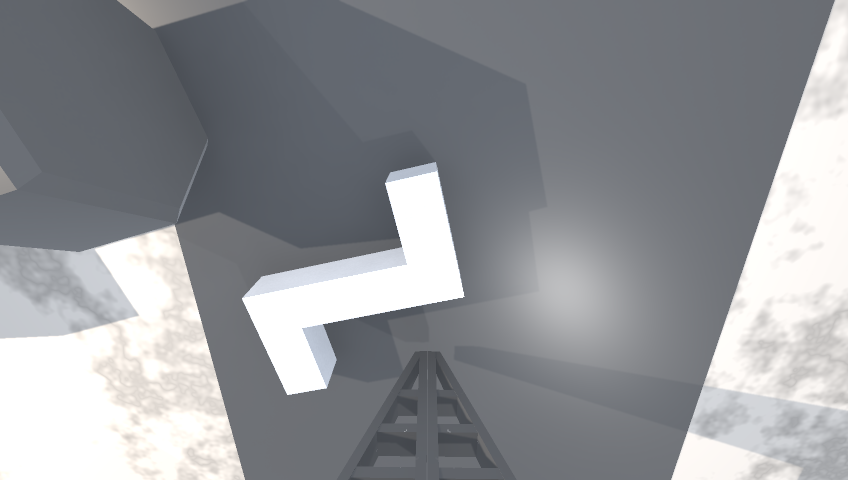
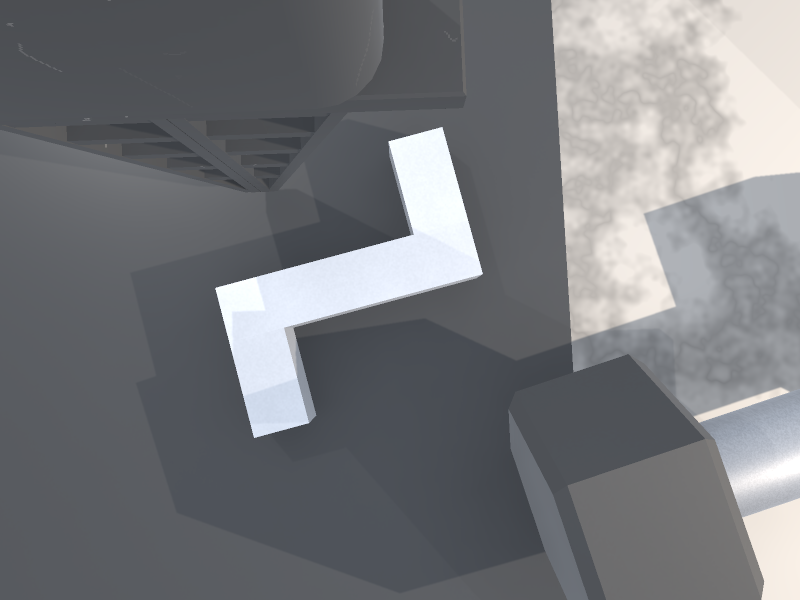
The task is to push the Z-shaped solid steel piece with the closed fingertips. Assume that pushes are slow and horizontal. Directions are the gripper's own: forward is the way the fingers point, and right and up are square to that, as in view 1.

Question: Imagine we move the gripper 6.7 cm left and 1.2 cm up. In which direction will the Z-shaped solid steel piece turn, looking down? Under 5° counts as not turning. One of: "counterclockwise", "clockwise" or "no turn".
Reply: clockwise
